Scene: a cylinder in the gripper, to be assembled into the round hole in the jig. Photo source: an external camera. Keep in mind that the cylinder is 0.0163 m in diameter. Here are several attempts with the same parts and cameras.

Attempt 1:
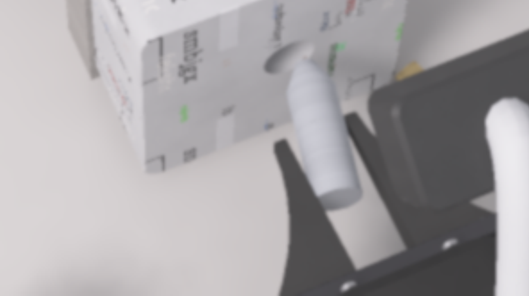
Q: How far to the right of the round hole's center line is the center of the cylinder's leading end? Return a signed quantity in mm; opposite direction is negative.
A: +4
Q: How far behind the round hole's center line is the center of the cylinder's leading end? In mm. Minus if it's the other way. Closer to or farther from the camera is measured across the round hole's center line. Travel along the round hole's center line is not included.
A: -1
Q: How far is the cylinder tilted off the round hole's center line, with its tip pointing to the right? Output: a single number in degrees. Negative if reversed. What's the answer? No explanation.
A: +12.5
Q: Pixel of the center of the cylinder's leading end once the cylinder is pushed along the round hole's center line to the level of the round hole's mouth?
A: (298, 51)

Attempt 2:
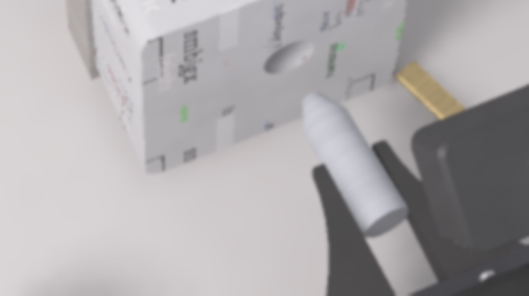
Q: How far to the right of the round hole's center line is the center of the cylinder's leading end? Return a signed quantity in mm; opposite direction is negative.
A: 0
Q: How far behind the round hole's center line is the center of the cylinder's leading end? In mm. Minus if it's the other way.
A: +2
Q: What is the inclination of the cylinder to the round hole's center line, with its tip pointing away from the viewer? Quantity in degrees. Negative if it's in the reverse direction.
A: -1.1
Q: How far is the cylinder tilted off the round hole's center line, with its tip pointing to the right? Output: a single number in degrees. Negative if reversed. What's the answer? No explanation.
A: -3.5
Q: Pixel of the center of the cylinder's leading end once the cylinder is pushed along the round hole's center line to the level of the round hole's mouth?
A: (290, 58)

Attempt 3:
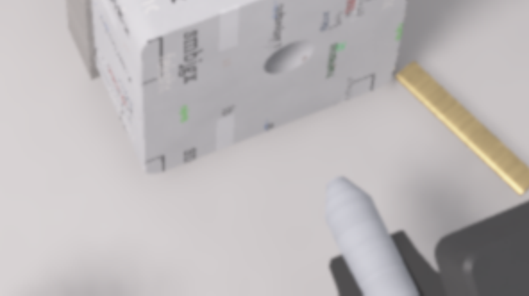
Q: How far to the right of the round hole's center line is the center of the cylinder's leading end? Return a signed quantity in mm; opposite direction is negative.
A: -5
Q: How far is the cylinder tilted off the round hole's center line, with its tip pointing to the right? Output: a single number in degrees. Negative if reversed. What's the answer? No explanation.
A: +1.7
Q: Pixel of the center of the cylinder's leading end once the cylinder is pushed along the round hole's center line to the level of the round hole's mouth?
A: (275, 64)
